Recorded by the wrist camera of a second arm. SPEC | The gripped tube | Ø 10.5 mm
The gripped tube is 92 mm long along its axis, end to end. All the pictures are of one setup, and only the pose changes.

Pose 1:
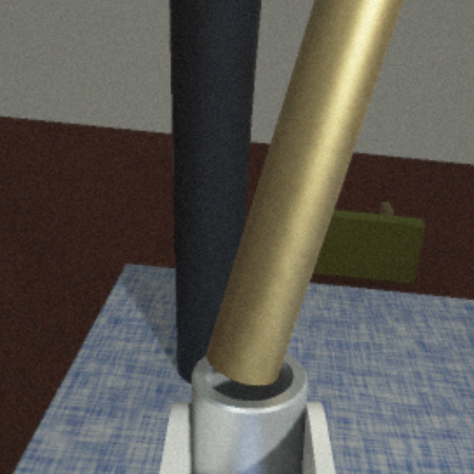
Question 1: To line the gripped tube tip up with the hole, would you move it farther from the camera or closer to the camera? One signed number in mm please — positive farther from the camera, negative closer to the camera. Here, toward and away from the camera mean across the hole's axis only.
1
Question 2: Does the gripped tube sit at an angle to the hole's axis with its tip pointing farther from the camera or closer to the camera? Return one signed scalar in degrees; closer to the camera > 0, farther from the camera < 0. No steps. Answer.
6
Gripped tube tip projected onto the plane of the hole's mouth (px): [241, 379]

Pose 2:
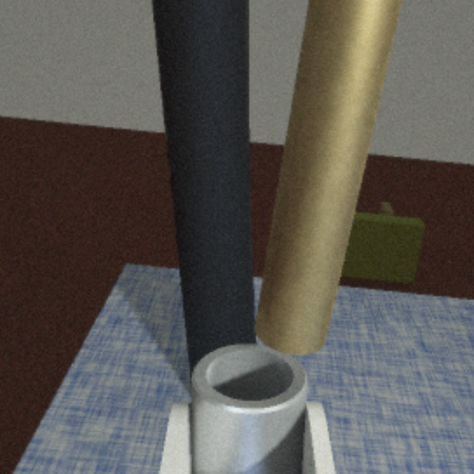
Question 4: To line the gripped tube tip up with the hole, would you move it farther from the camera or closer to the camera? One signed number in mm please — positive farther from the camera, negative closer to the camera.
-3
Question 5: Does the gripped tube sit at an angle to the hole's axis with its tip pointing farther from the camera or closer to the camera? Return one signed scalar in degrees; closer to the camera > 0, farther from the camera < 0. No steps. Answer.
-5
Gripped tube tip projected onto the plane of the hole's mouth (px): [288, 363]

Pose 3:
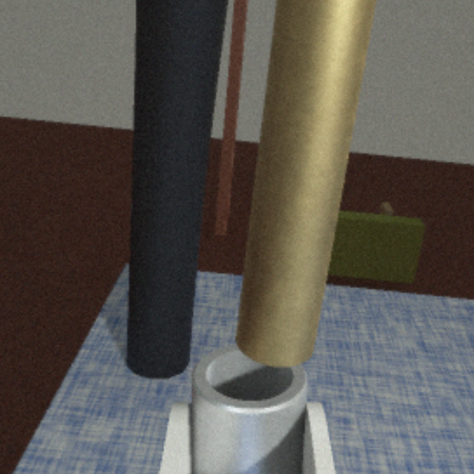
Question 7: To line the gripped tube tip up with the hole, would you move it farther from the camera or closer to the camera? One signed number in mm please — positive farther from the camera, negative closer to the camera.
4
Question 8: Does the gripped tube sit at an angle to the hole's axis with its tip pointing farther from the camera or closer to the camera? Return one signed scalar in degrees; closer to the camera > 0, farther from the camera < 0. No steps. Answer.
-3
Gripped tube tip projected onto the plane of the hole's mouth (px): [272, 392]

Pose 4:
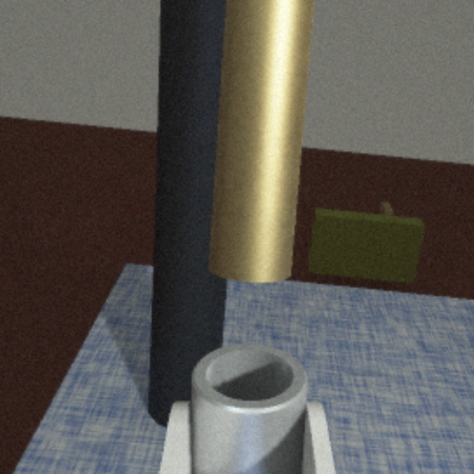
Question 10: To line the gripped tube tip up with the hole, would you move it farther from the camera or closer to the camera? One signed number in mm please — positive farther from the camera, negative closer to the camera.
4
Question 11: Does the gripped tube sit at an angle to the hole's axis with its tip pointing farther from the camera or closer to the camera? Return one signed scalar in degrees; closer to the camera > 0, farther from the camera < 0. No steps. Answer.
10
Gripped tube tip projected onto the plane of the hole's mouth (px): [246, 391]
